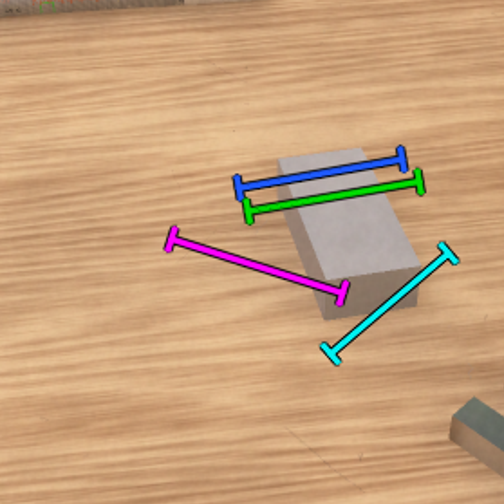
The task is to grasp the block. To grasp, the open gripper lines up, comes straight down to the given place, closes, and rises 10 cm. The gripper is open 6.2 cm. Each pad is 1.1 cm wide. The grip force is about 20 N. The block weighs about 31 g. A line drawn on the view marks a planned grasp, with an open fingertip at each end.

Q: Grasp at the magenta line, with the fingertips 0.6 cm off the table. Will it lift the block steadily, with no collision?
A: No
